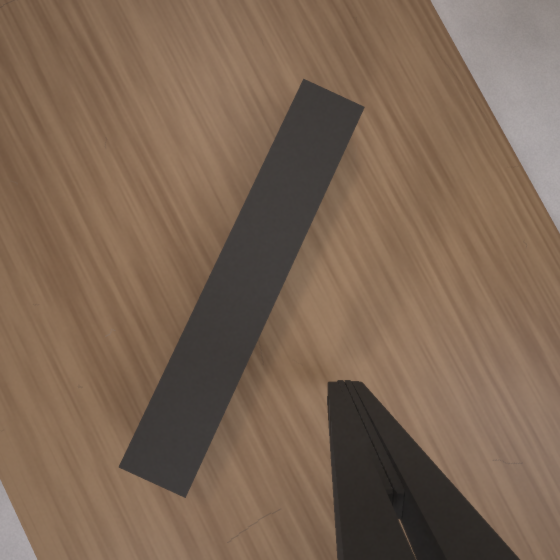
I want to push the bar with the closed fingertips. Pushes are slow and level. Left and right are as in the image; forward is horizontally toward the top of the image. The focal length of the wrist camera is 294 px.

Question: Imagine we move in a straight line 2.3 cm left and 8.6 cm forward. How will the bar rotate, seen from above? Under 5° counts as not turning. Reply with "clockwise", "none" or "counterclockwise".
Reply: counterclockwise

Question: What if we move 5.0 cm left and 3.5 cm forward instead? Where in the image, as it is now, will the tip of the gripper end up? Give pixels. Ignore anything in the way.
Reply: (201, 289)

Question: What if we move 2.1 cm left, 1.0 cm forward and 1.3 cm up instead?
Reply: (284, 368)
